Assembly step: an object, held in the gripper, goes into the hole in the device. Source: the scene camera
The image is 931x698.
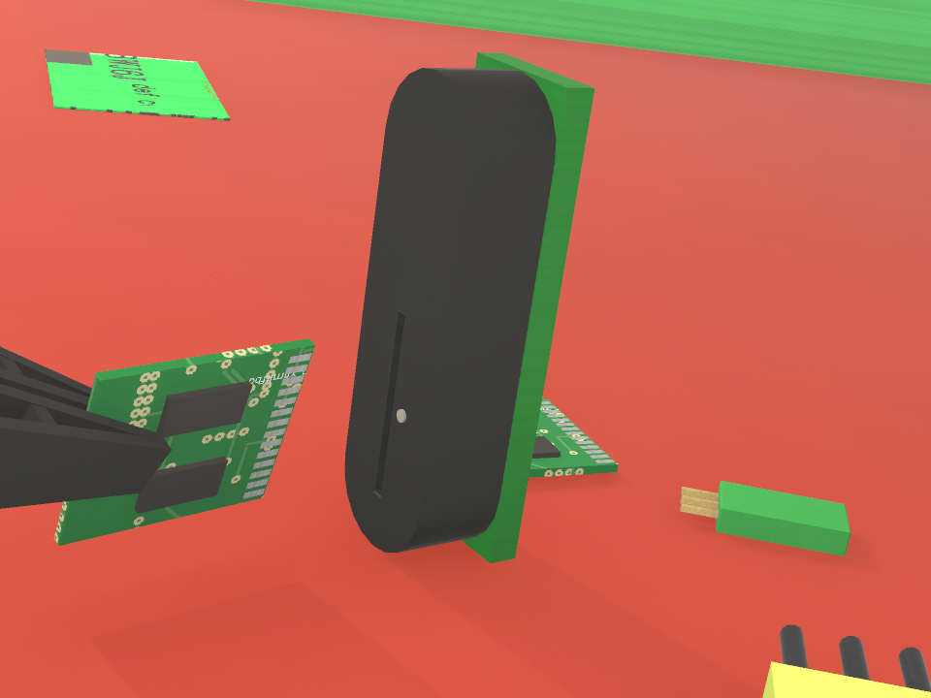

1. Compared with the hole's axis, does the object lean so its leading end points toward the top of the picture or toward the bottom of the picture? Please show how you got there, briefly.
Leading end at (286, 420)
10 mm back along its center line: (228, 432)
If it were straight, that would be at (224, 428)
The difference has a component of 3.8 px toward the bottom of the picture
At about 7.05 px/mm, that's 3.8 / 7.05 = 0.5 mm
Its back end leans asin(0.5 / 10) = 3° that way, so its leading end points toward the top of the picture
Final answer: Up

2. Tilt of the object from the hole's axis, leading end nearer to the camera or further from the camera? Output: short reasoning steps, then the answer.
Leading end at (286, 420)
10 mm back along its center line: (228, 432)
If it were straight, that would be at (224, 428)
The difference has a component of 3.0 px nearer to the camera
At about 3.09 px/mm, that's 3.0 / 3.09 = 1.0 mm
Its back end leans asin(1.0 / 10) = 6° that way, so its leading end points further from the camera
Final answer: Further

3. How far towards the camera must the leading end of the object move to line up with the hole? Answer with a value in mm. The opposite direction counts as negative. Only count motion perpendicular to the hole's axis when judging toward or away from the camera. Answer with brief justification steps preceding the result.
Leading end at (286, 420), hole at (388, 405)
Gap along the axis ≈ 16.7 mm
Pushed straight in, it lands at (383, 407)
Its miss has a component of 5.0 px further from the camera
Scale that way ≈ 3.46 px/mm
Offset = 5.0 / 3.46 = 1.4 mm
Final answer: 1.4

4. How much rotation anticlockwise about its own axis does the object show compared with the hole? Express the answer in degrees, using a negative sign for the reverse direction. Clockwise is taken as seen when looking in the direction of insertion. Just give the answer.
-17

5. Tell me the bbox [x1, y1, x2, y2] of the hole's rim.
[373, 310, 404, 496]

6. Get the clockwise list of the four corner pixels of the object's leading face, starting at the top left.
(310, 338), (316, 345), (263, 497), (258, 490)

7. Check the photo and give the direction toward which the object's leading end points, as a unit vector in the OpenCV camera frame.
[0.75, -0.14, 0.65]

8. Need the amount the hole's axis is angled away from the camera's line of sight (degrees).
58°
